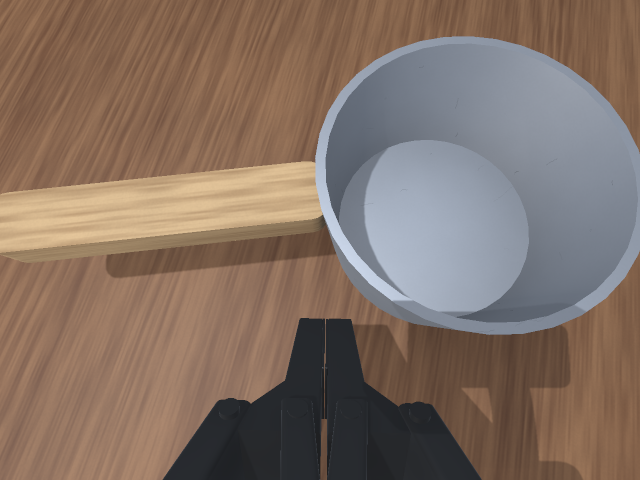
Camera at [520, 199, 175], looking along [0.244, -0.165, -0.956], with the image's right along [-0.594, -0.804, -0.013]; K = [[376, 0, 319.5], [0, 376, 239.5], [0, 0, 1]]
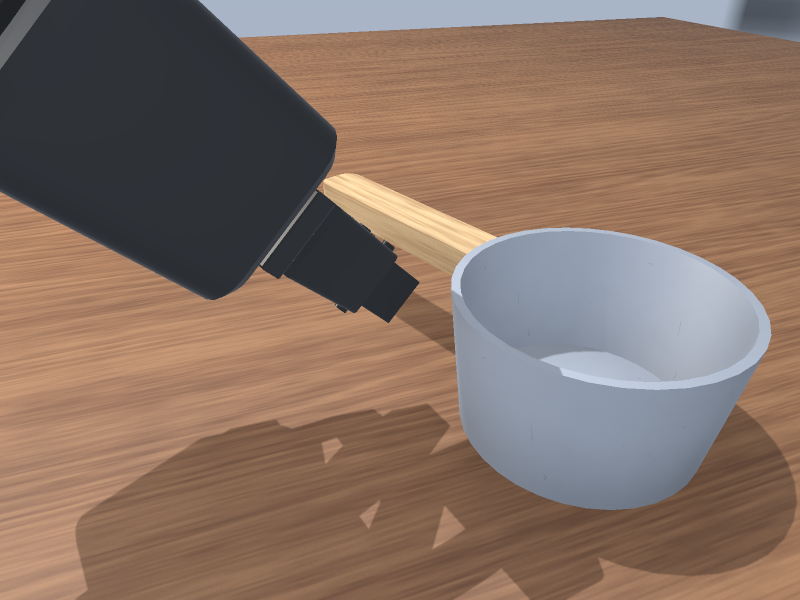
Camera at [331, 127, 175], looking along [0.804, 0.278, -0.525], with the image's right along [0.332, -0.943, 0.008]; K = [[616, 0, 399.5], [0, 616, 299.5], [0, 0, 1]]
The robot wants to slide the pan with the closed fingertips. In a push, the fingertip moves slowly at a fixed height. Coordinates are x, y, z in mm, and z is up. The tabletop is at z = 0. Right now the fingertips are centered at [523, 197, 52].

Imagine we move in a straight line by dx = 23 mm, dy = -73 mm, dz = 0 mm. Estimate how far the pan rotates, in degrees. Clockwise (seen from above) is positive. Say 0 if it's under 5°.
0
